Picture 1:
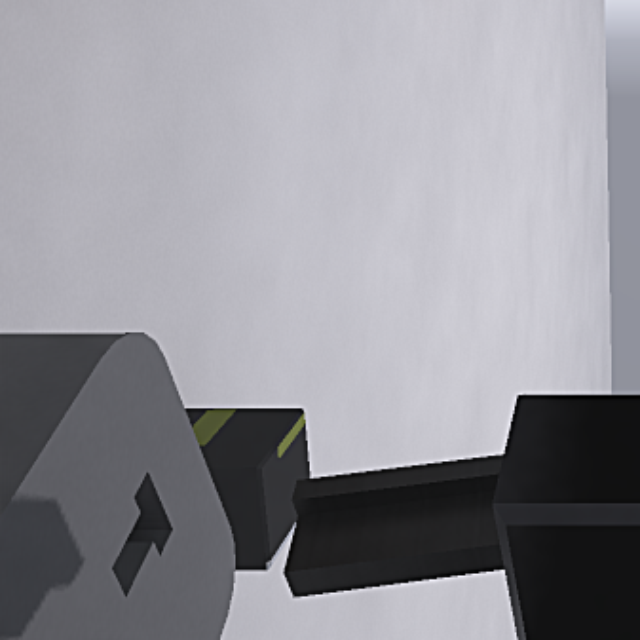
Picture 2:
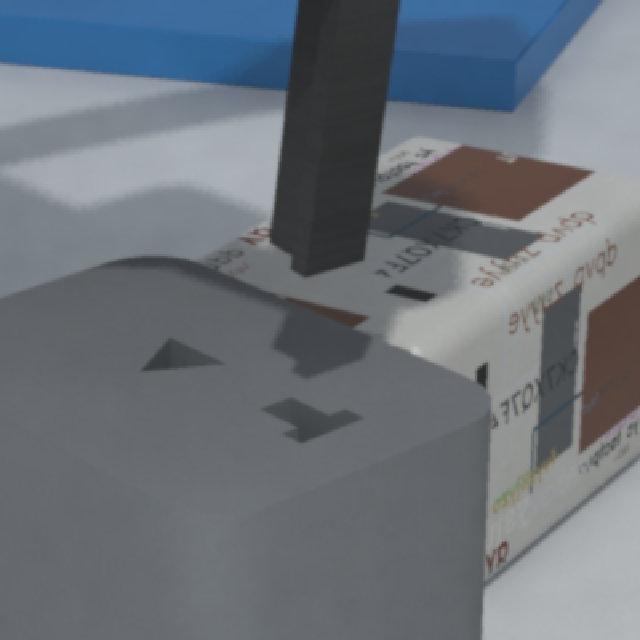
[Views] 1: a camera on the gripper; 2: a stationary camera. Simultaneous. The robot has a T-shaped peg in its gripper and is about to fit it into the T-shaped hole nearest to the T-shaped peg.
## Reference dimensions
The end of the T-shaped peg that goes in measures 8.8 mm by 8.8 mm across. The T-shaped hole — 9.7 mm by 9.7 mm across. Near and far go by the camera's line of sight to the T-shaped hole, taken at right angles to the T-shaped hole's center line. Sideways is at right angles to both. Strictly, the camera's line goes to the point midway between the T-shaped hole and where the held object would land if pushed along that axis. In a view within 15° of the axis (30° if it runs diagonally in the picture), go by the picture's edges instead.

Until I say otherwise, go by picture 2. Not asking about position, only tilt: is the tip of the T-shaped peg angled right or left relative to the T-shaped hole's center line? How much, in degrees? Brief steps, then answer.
Tip at [308, 254]
20 mm back along its center line: [329, 87]
If it were straight, that would be at [309, 82]
The difference has a component of 20.1 px right
At about 9.32 px/mm, that's 20.1 / 9.32 = 2.2 mm
Its back end leans asin(2.2 / 20) = 6° that way, so its tip points left
=> 6° left

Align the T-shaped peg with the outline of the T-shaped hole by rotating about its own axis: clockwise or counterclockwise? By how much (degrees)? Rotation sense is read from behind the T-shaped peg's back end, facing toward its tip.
1° counterclockwise

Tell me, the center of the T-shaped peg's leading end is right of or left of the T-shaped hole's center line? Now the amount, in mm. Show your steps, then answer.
Tip at [308, 254], T-shaped hole at [304, 416]
Gap along the axis ≈ 18.0 mm
Pushed straight in, it lands at [307, 399]
Its miss has a component of 3.1 px right
Scale that way ≈ 8.83 px/mm
Offset = 3.1 / 8.83 = 0.4 mm
=> 0.4 mm right

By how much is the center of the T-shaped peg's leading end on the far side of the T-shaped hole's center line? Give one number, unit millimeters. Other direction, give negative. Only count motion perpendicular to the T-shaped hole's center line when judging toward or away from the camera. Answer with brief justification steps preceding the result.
Picture 2: tip at [308, 254], T-shaped hole at [304, 416]
Picture 1: tip at [298, 545], T-shaped hole at [140, 540]
Let g be the gap along the axis, d the offset away from picture 2's camera, and s the offset to the right in picture 2
s ≈ 0.4 mm
In picture 2 it looks 18.2 mm out along the axis: 0.9 g + 0.43 d = 18.2
In picture 1 it looks 14.2 mm out along the axis: 0.9 g - 0.43 d - 0.09 s = 14.2
Solving: g = 18.0 mm, d = 4.6 mm
=> 4.6

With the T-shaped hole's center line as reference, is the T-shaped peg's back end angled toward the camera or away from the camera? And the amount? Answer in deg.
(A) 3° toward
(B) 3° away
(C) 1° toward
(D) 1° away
A
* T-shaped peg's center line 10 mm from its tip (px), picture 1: [400, 532]
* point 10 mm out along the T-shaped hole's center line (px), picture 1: [237, 539]
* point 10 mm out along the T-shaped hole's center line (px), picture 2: [304, 336]
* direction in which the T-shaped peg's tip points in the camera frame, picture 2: [-0.06, 0.86, 0.50]
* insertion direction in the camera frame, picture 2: [0.05, 0.90, 0.44]
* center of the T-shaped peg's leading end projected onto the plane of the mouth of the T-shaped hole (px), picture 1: [117, 546]
